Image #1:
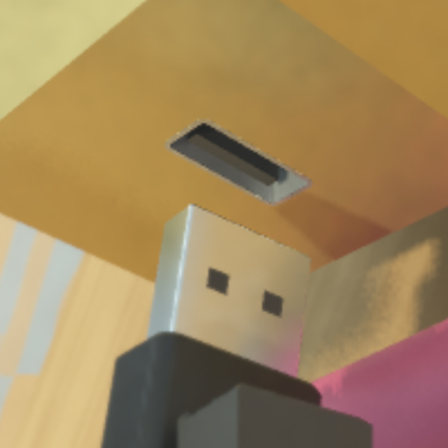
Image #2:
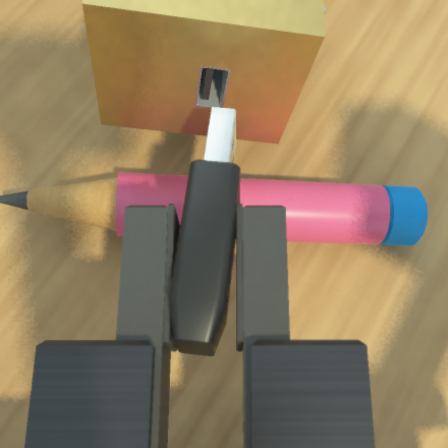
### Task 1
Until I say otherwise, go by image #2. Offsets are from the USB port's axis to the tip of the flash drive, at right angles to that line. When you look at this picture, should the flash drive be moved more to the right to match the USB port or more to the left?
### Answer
left

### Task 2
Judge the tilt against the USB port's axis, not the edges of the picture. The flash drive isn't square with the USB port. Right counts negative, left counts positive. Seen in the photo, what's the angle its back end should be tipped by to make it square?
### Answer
-4°

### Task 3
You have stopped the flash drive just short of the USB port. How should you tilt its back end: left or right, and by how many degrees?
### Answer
Right, 4°

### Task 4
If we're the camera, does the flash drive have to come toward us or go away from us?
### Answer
away from us

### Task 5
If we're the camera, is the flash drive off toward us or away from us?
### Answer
toward us

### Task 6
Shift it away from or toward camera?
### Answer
Away

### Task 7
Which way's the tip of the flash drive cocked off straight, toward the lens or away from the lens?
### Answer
Away

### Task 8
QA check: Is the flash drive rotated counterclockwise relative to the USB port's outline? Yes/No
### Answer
Yes

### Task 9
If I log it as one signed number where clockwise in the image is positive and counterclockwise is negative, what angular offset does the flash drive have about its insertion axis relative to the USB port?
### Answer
-8°
